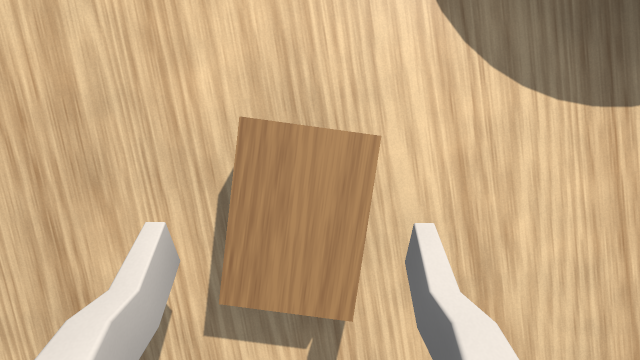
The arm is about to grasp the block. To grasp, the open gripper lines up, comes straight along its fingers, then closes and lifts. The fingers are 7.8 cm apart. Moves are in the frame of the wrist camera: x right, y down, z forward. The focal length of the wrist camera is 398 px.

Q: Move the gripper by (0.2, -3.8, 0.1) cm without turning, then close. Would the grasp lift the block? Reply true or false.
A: false

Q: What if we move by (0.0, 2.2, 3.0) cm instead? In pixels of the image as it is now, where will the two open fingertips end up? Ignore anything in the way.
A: (200, 285) and (392, 286)

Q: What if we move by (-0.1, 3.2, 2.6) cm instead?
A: (194, 313) and (390, 314)

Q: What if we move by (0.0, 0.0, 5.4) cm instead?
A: (215, 224) and (383, 225)
